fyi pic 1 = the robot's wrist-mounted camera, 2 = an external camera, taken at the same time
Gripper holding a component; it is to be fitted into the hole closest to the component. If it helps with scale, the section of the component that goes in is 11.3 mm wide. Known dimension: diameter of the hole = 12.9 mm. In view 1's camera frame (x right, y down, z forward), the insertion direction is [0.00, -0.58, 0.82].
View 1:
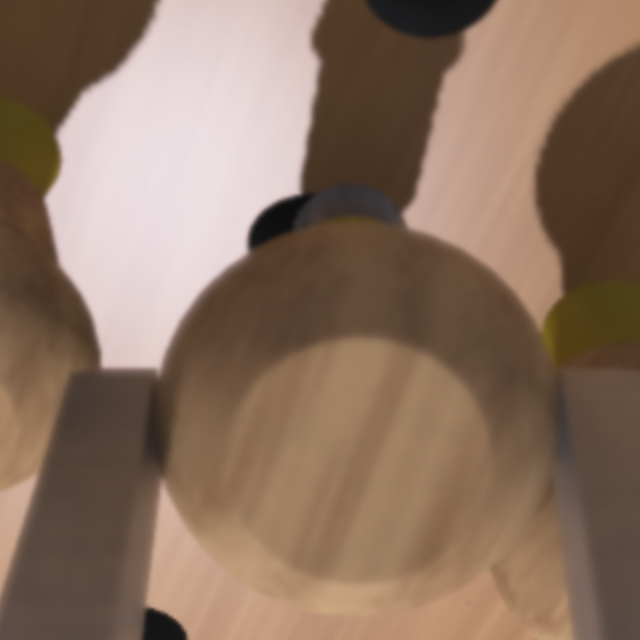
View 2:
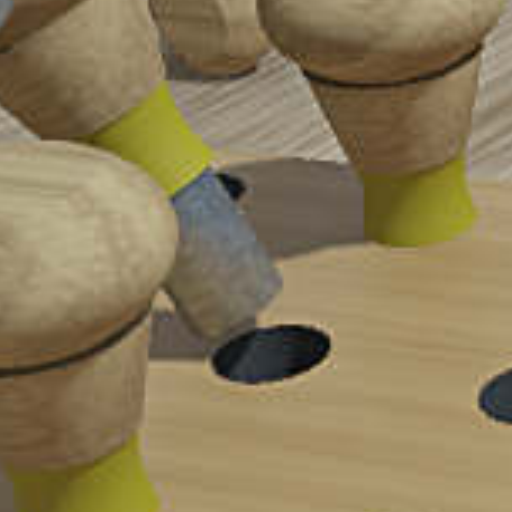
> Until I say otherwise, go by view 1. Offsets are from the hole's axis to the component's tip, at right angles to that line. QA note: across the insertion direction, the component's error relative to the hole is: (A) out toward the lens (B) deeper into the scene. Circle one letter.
A

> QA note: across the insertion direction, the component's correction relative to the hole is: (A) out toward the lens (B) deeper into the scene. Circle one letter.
B

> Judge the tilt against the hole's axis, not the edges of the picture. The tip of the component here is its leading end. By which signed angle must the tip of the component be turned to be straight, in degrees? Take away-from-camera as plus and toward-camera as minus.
-22°

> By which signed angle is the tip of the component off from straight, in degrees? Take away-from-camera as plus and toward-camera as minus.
+22°

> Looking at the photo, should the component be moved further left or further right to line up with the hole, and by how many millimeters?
Further left, 3.8 mm
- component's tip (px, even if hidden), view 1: (350, 239)
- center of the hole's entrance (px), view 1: (311, 245)
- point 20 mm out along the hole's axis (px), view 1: (306, 384)
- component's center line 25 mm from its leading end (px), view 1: (353, 325)
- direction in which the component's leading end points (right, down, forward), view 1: [-0.01, -0.23, 0.97]
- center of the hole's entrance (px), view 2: (271, 353)
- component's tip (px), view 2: (239, 307)
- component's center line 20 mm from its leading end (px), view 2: (138, 155)
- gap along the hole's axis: 3.7 mm
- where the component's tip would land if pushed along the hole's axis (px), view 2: (246, 337)
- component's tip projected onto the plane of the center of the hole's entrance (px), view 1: (350, 215)
